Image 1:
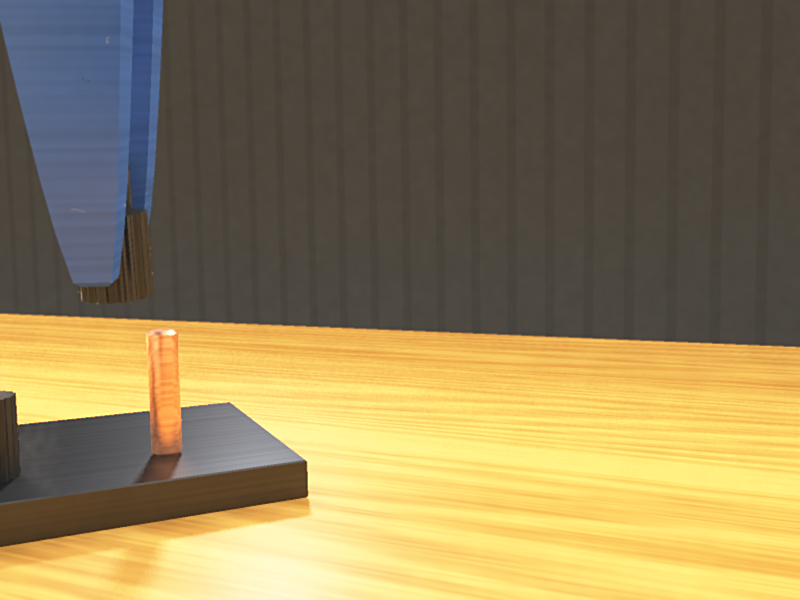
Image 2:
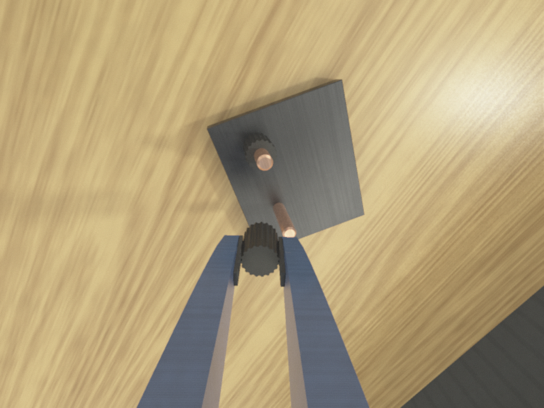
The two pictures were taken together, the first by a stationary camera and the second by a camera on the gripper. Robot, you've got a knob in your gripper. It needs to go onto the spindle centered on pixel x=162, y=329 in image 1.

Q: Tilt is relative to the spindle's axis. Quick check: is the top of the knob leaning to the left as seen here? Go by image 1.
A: Yes.
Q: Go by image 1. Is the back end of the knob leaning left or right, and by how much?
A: Left, 2.1°
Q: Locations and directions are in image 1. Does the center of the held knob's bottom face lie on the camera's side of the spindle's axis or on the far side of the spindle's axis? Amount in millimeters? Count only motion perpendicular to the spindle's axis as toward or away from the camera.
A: 16.2 mm to the camera's side
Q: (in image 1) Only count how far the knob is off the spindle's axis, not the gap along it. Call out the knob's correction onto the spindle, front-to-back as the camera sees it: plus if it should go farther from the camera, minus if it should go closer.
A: +16.2 mm
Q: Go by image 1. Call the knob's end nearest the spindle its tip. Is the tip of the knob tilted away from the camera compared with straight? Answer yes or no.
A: yes
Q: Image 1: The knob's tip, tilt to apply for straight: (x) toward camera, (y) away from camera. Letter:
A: x
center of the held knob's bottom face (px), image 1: [117, 295]
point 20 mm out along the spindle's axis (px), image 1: [158, 254]
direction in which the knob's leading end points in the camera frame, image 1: [0.01, 0.97, 0.24]
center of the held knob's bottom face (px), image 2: [260, 236]
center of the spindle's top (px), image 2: [289, 234]
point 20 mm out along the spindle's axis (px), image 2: [299, 255]
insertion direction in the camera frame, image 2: [-0.17, -0.44, 0.88]
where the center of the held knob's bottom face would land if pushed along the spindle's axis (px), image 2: [258, 225]
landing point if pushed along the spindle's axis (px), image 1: [119, 339]
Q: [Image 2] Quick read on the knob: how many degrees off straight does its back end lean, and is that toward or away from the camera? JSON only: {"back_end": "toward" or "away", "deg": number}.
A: {"back_end": "toward", "deg": 3.0}
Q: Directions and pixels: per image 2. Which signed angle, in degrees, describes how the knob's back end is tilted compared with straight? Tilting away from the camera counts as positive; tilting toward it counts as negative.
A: -3.0°
